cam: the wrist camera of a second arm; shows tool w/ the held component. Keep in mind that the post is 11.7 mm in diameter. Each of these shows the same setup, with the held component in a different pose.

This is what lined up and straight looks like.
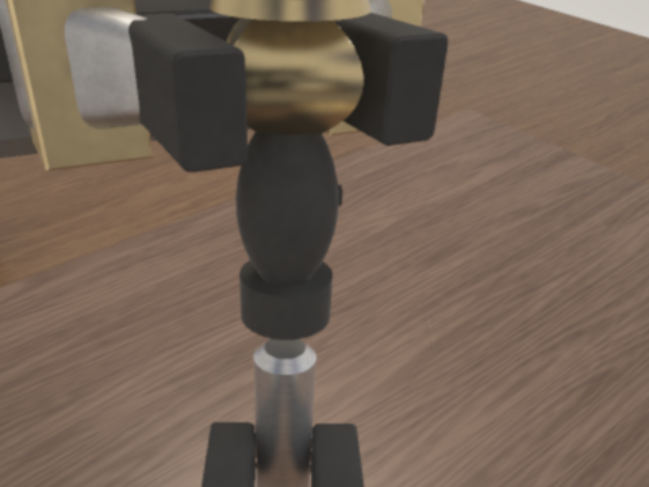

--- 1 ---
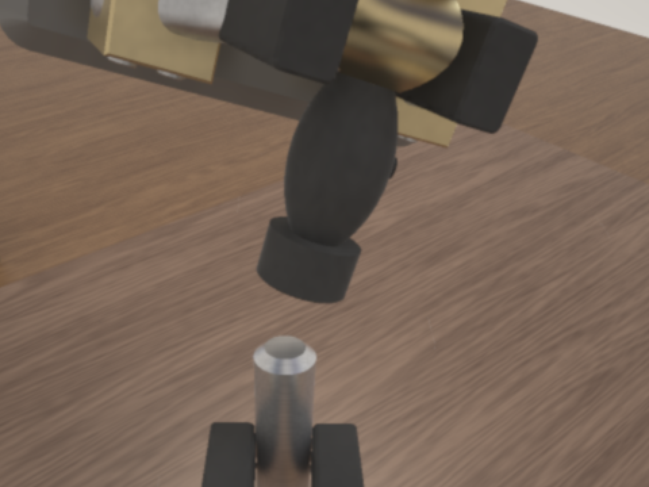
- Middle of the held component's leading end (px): (300, 282)
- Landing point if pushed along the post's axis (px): (298, 348)

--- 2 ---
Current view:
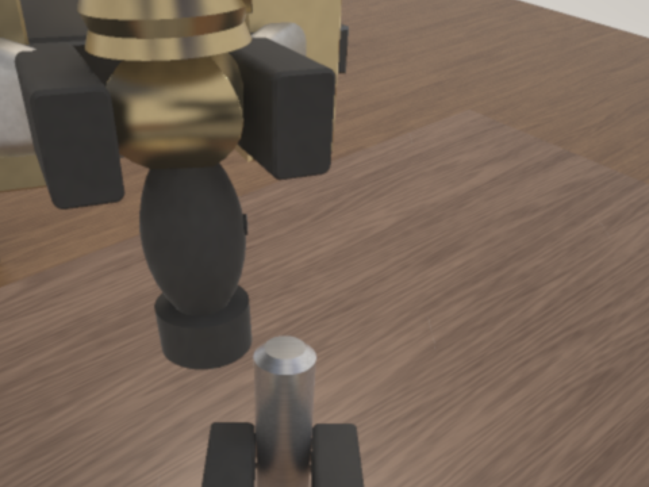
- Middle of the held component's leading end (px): (207, 343)
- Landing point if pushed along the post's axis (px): (208, 358)

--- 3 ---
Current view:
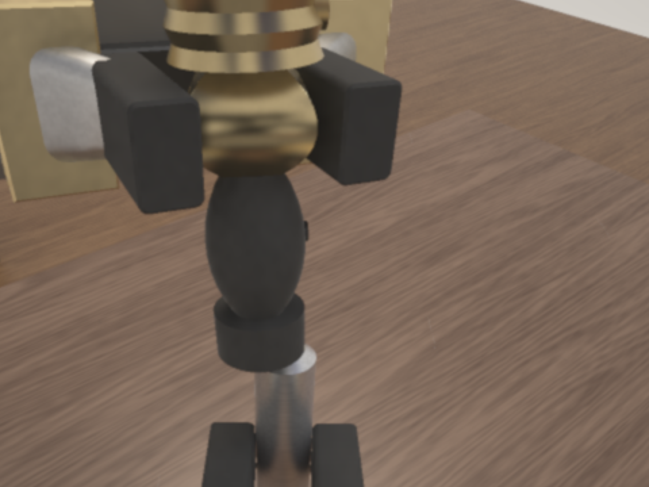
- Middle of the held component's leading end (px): (261, 348)
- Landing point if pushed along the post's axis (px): (261, 352)

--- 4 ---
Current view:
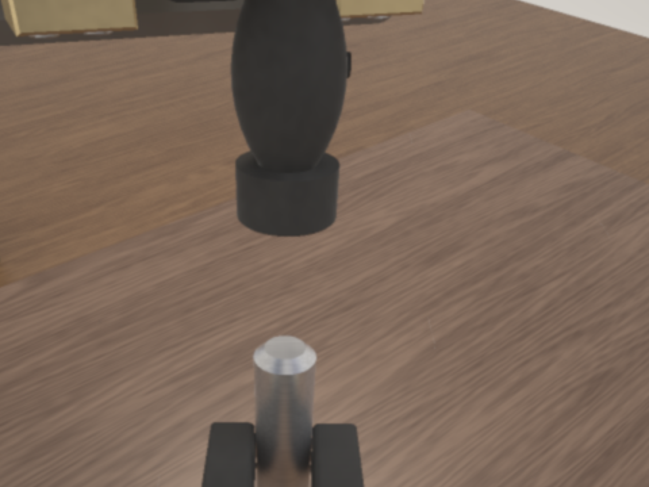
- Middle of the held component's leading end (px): (286, 216)
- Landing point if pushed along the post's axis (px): (284, 346)

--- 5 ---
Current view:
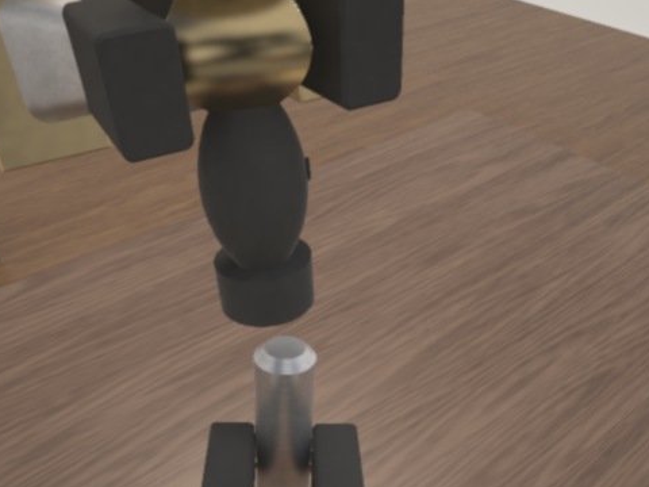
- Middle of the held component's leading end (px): (267, 301)
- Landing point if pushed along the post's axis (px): (268, 355)

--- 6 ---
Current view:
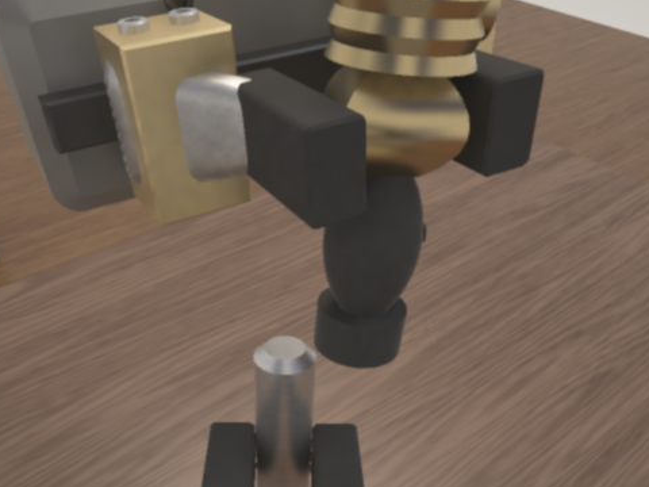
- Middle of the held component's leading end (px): (356, 344)
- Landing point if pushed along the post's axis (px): (355, 347)

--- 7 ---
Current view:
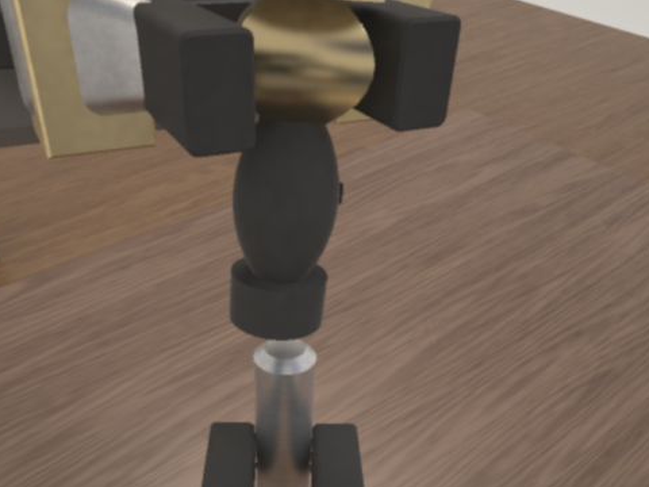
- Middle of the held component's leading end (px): (275, 318)
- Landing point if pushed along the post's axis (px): (275, 359)
